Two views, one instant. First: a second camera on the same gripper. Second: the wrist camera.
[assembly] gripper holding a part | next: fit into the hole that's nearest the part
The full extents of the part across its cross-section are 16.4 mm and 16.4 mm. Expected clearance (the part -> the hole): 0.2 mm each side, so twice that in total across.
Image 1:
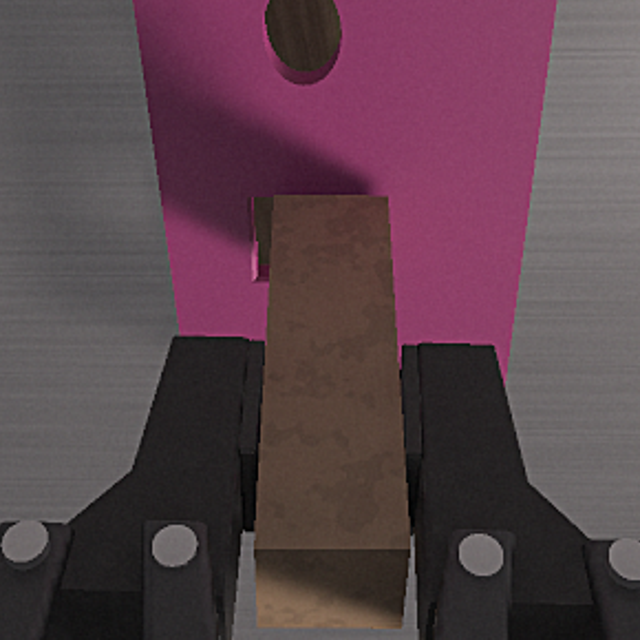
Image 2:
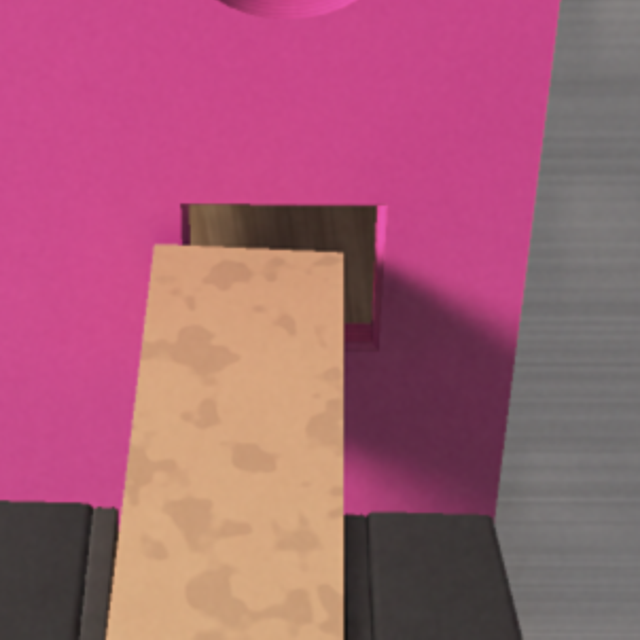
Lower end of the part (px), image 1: (330,236)
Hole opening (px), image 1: (309,241)
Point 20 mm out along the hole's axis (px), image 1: (303,344)
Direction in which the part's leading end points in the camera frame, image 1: [-0.01, -0.61, 0.79]
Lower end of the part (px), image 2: (246,316)
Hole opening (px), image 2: (282,280)
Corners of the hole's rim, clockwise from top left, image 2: (187,208), (380,210), (372,347), (191,345)
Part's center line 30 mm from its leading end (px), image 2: (229,589)
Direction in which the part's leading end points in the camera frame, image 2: [0.05, -0.62, 0.78]
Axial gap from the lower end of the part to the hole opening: 2 mm
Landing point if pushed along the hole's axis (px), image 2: (246,302)
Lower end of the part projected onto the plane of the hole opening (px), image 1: (330,227)
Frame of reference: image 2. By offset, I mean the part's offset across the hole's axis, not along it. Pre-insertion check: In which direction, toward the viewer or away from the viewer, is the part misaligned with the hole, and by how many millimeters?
Away from the viewer, 3 mm
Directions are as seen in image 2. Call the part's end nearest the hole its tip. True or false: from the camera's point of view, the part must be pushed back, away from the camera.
False
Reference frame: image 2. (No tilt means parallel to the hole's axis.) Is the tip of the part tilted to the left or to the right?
The tip is tilted to the right.
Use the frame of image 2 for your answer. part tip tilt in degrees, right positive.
2
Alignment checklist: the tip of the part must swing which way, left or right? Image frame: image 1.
right
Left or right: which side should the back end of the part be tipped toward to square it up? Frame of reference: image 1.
Left
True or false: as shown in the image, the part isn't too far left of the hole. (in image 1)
True
